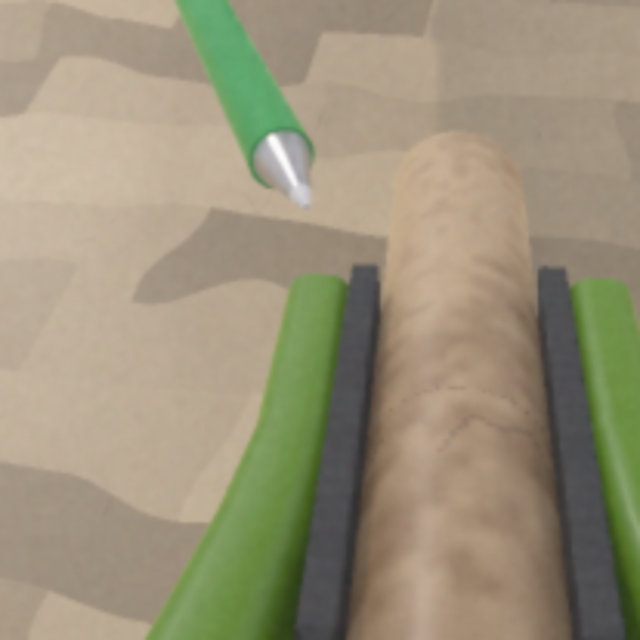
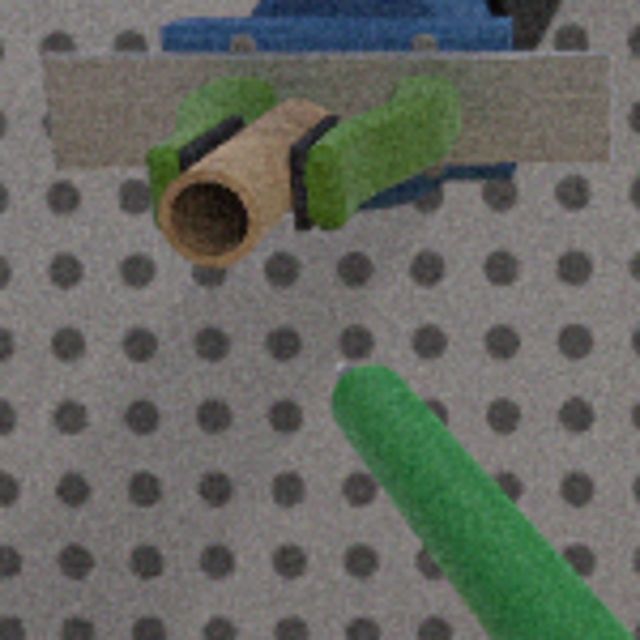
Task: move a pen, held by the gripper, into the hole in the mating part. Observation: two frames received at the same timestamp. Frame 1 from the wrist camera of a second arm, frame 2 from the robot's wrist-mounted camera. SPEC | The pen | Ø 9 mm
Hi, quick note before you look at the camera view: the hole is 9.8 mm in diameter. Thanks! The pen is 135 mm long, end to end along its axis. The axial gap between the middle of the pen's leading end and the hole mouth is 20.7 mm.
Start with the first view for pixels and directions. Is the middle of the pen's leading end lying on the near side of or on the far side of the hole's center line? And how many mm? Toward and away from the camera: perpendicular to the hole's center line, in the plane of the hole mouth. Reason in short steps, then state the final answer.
The first view: leading end at (306, 207), hole at (458, 189)
The second view: leading end at (341, 366), hole at (209, 218)
Let g be the gap along the axis, d the offset away from the first view's camera, and s the offset to the right in the first view
s ≈ -16.2 mm
In the first view it looks -2.2 mm out along the axis: 0.49 g - 0.86 d - 0.12 s = -2.2
In the second view it looks 1.2 mm out along the axis: 0.3 g + 0.5 d + 0.82 s = 1.2
Solving: g = 20.6 mm, d = 16.6 mm
=> far side, 16.6 mm

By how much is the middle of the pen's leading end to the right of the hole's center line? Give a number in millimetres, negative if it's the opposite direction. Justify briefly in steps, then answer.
Leading end at (306, 207), hole at (458, 189)
Gap along the axis ≈ 20.7 mm
Pushed straight in, it lands at (281, 308)
Its miss has a component of 158.9 px left
Scale that way ≈ 9.83 px/mm
Offset = 158.9 / 9.83 = 16.2 mm
=> -16.2

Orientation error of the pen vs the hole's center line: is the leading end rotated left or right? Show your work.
Leading end at (306, 207)
50 mm back along its center line: (233, 65)
If it were straight, that would be at (345, 50)
The difference has a component of 107.6 px left
At about 6.16 px/mm, that's 107.6 / 6.16 = 17.5 mm
Its tail end leans asin(17.5 / 50) = 20° that way, so its leading end points right
=> right

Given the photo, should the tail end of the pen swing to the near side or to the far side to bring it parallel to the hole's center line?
near side
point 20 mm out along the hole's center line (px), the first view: (458, 104)
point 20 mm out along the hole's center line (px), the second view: (171, 253)
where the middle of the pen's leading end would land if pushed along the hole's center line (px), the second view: (364, 322)
